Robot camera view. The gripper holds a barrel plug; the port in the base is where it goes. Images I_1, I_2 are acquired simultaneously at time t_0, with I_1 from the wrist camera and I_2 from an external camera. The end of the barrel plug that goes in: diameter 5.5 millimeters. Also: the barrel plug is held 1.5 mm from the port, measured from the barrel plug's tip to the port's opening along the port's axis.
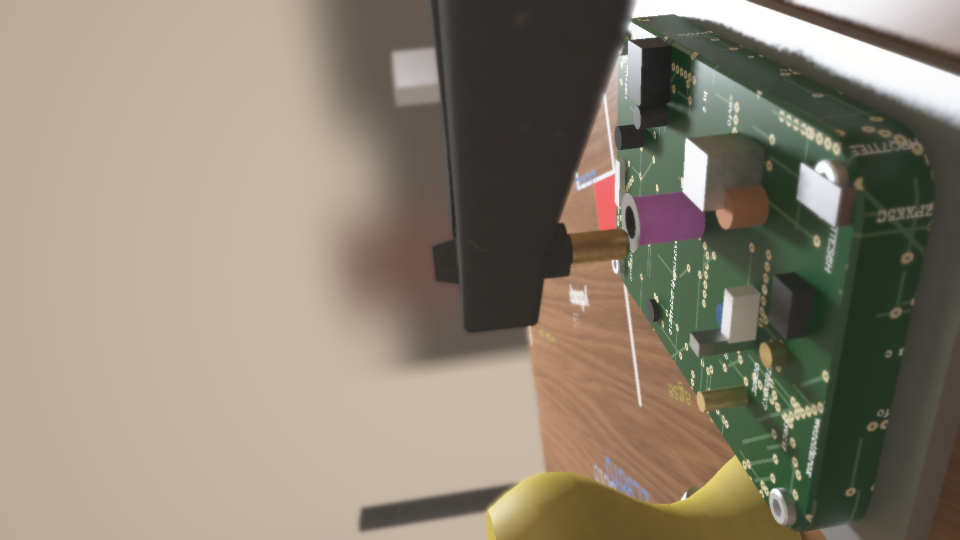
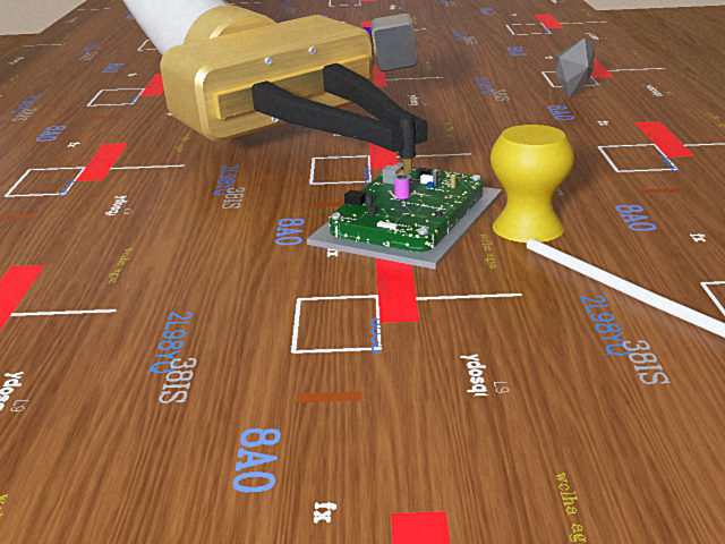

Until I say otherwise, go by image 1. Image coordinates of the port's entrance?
(630, 222)

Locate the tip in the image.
(627, 242)

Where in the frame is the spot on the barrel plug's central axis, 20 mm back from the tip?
(514, 255)

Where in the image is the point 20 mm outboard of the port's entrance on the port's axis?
(519, 236)

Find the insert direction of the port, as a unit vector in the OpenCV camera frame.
[0.99, -0.13, 0.10]

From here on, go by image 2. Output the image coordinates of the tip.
(408, 173)

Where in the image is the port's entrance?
(402, 176)

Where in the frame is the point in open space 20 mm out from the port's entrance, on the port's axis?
(401, 144)

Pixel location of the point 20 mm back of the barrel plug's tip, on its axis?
(406, 141)

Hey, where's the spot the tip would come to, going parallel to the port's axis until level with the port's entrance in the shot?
(408, 175)

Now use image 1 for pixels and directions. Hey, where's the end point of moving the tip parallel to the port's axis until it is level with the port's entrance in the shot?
(635, 241)

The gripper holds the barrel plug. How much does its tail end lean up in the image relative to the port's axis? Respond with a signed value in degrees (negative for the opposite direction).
1

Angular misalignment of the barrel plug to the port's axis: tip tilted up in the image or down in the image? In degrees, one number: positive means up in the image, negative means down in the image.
-1

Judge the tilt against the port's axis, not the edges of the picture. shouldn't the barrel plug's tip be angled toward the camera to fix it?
no

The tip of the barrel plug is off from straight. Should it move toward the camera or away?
away

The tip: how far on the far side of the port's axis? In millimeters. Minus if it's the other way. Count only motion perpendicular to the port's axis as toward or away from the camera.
-1.4

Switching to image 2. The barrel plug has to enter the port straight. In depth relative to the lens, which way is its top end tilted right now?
Toward the lens

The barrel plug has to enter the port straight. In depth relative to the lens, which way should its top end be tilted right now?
Away from the lens

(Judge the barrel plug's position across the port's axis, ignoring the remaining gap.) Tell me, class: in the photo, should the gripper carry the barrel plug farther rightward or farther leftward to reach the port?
It should carry it farther leftward.

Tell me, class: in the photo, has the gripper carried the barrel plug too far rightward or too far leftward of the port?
It has carried it too far rightward.
